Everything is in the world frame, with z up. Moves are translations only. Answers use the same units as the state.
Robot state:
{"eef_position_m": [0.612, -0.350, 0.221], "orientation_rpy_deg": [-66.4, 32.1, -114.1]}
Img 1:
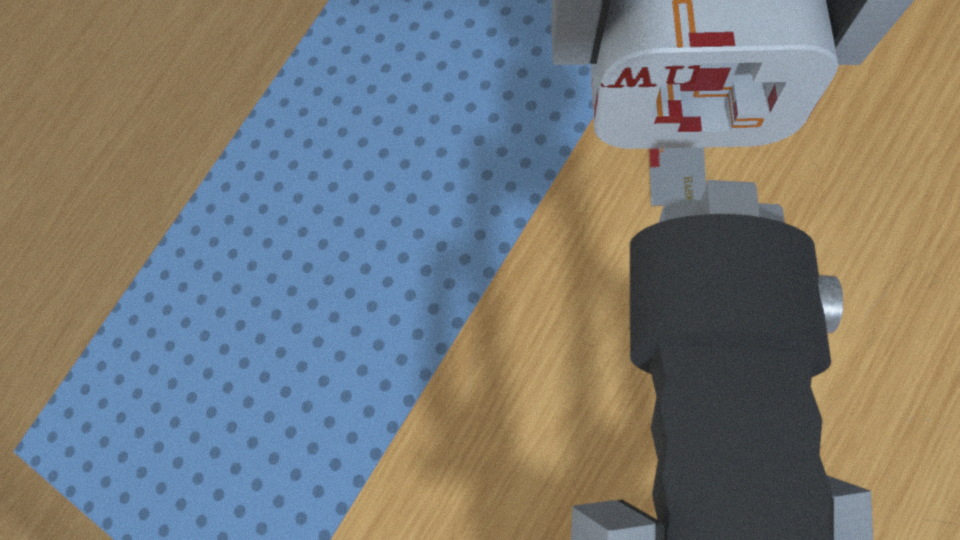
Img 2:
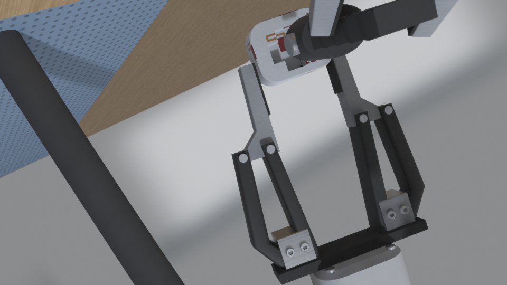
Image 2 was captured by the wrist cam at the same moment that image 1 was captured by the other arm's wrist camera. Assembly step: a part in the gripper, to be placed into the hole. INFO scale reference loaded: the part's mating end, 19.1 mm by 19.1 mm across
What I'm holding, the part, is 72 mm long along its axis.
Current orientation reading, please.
[-66.4, 32.1, -114.1]
